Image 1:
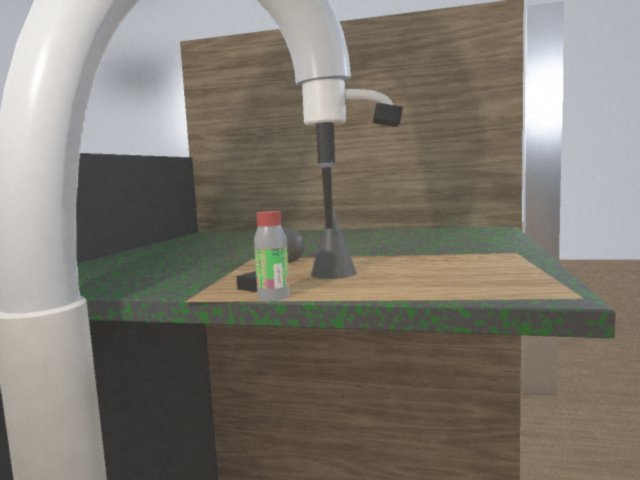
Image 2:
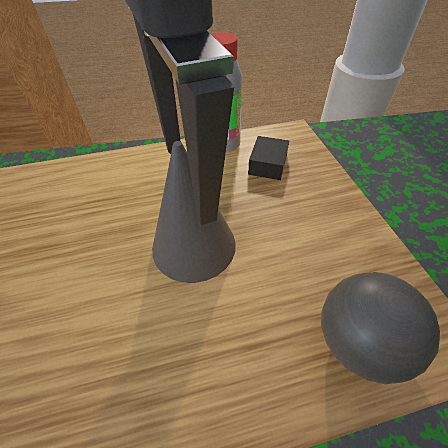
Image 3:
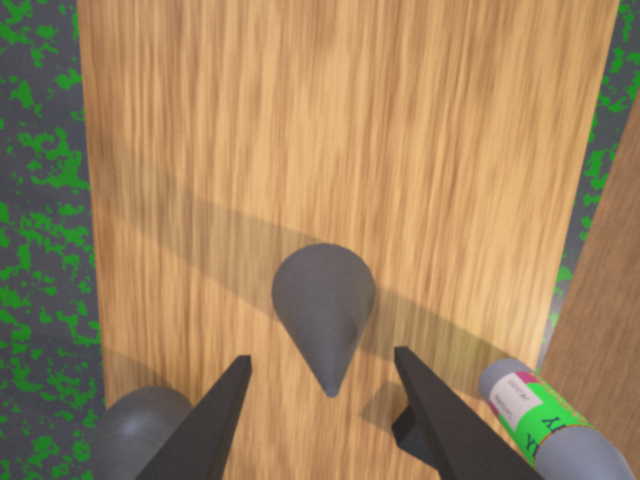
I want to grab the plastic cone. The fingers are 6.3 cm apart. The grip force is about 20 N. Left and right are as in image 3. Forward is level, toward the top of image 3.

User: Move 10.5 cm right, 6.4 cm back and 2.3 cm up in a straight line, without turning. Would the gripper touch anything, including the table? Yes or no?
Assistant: Yes
